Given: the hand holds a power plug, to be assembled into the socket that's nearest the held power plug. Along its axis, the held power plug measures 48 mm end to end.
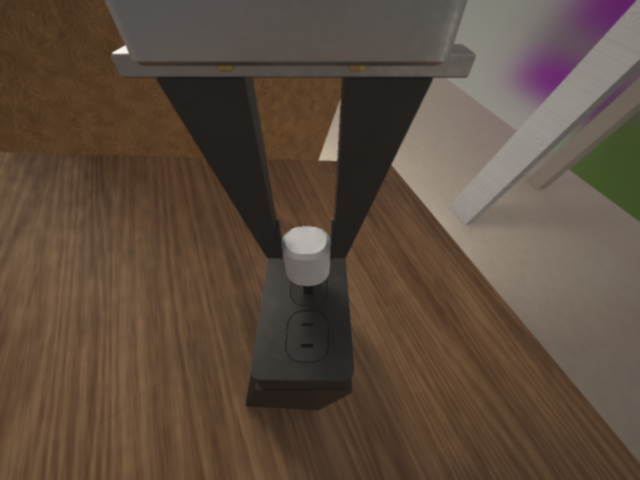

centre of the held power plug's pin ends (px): (309, 284)
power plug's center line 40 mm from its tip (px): (306, 248)
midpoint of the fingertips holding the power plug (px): (306, 253)
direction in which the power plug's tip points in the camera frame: [0.00, 0.62, 0.79]
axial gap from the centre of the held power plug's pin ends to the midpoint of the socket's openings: 0.04 cm
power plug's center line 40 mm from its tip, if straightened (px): (306, 246)
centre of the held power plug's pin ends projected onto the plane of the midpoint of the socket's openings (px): (309, 285)
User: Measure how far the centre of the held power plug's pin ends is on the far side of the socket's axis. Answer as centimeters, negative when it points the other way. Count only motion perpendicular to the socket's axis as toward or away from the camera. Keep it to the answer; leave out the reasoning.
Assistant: -0.01
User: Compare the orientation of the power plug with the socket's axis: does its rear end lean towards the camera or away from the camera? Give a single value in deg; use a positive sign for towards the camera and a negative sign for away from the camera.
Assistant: 2
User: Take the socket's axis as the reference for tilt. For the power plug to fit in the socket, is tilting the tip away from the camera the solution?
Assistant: No
